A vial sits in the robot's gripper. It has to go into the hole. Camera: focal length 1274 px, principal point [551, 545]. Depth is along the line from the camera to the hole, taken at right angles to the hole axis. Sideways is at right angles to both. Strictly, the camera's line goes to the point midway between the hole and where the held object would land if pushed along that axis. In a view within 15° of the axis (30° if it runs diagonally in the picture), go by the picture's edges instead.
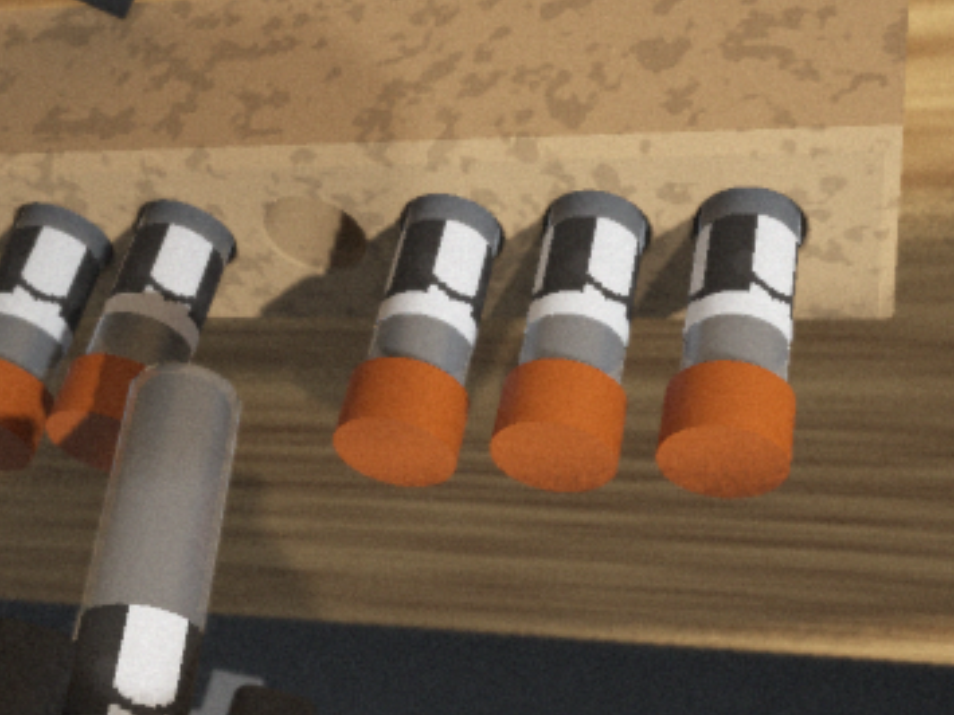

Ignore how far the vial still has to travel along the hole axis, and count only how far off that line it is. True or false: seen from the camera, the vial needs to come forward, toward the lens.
False

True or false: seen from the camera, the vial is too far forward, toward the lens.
True

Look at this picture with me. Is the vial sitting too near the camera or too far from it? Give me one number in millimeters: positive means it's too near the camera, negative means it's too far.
+7.8 mm

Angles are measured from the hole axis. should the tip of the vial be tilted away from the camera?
no

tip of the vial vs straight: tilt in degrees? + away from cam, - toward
+3°

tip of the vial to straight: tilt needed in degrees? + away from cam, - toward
-3°

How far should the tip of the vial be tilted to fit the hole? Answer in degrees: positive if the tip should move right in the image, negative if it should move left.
+7°

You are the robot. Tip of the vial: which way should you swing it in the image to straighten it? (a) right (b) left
a

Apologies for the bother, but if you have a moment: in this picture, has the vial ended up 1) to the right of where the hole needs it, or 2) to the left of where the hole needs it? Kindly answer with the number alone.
2

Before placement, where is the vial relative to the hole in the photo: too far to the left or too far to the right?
It's too far to the left.
